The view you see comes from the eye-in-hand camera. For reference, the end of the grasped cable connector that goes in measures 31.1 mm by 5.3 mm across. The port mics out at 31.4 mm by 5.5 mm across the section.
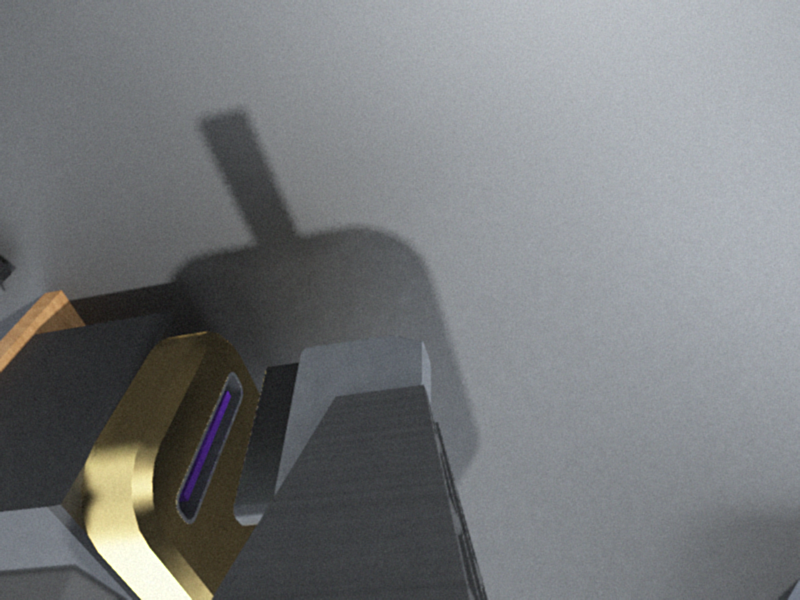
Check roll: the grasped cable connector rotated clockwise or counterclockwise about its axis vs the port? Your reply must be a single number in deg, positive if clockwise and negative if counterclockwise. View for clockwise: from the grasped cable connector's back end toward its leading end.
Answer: -9.1
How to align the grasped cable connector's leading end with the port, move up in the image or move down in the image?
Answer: up
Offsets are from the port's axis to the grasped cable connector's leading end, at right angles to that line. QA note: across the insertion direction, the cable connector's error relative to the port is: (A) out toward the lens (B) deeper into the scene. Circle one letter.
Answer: A
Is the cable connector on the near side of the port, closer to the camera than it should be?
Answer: Yes
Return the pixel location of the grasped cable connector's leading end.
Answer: [256, 439]
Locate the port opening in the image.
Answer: [213, 440]
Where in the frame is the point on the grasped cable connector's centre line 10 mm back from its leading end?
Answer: [308, 433]
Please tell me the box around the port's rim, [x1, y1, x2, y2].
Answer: [179, 375, 240, 519]
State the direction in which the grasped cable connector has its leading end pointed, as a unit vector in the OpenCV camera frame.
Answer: [-0.97, 0.15, 0.19]
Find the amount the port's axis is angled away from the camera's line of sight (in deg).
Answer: 60.6
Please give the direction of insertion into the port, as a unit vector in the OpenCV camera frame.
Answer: [-0.97, 0.15, 0.19]
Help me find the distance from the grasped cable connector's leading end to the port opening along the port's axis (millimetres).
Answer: 8.8
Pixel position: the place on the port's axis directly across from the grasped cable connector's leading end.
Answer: [257, 435]
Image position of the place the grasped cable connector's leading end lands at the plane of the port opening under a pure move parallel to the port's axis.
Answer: [211, 445]
